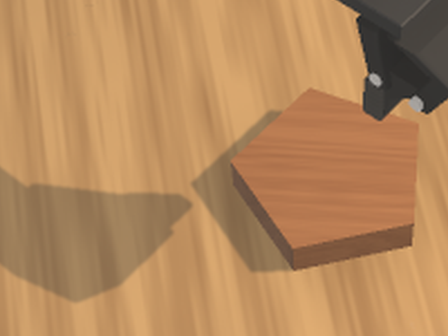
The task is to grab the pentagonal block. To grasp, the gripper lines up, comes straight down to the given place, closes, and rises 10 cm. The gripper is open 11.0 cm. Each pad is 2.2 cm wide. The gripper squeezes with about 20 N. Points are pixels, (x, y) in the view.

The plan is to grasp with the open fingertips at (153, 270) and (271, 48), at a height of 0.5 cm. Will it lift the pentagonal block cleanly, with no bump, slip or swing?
No
